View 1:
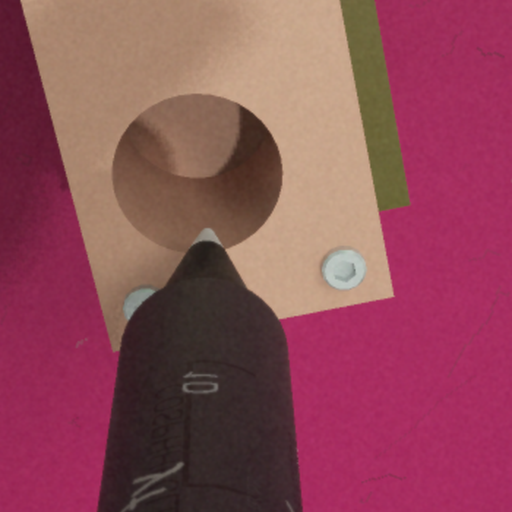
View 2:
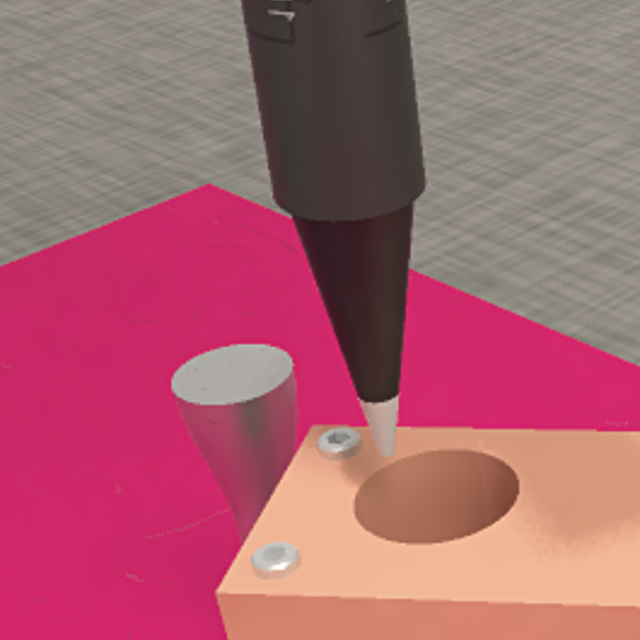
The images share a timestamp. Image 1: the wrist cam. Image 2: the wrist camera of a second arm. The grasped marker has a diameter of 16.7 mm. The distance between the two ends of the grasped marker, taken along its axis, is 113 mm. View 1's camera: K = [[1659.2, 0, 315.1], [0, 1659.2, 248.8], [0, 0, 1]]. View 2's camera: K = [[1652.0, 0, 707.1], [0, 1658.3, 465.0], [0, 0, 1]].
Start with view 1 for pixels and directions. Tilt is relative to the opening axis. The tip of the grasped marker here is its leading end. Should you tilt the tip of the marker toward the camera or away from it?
toward
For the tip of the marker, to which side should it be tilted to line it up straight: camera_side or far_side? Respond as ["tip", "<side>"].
["tip", "camera_side"]
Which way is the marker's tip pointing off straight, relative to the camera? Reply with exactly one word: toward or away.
away
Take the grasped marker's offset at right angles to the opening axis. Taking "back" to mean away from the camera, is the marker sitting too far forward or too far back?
too far back
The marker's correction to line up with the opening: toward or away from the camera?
Toward
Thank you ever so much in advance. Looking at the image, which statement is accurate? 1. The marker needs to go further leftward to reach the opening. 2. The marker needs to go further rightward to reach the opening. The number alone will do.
1
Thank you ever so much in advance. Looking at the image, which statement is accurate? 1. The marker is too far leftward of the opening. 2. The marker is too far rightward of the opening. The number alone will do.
2
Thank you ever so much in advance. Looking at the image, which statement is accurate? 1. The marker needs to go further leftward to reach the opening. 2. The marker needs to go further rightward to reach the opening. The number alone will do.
1
